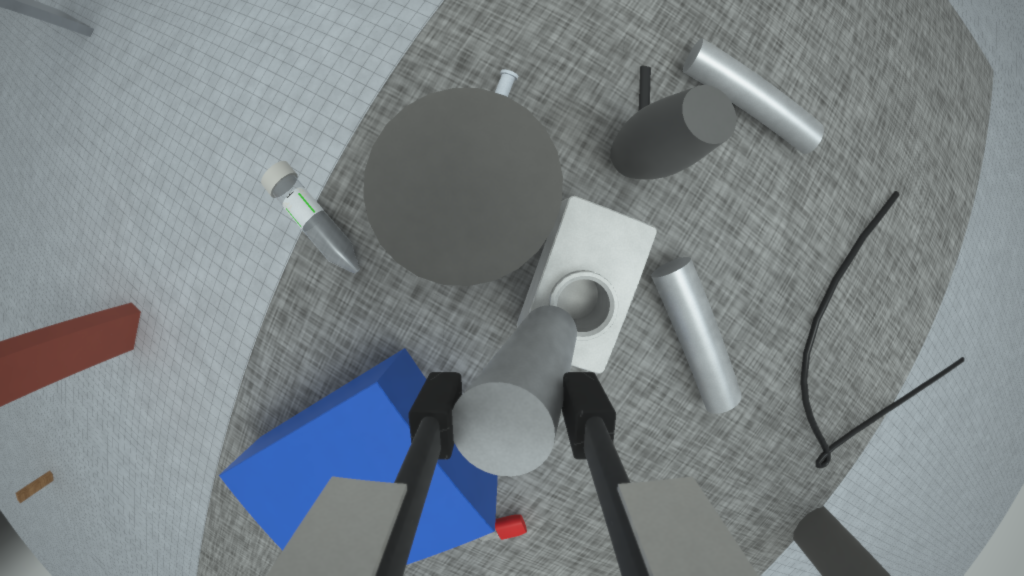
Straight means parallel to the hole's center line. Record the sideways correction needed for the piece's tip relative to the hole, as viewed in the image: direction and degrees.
Left, 11°

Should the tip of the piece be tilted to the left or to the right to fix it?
The tip should be tilted to the left.

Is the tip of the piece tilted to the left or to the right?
The tip is tilted to the right.

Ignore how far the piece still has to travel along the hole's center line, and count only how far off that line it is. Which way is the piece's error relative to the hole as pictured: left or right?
Left

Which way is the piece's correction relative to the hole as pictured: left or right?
Right

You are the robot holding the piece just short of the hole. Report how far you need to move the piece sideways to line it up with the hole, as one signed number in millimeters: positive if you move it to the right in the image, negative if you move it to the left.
+18.6 mm

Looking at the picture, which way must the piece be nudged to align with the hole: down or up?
Up

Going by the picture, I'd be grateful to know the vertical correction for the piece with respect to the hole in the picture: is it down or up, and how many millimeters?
Up, 11.0 mm
